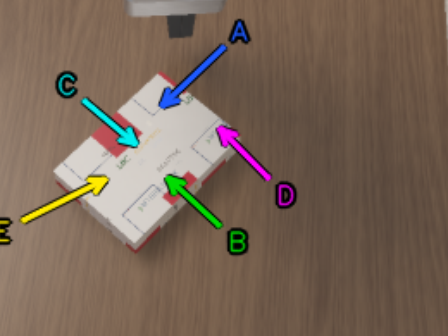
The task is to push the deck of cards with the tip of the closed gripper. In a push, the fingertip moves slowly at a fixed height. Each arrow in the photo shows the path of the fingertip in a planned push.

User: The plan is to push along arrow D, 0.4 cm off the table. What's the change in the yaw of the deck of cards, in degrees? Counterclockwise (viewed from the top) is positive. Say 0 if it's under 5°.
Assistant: 20
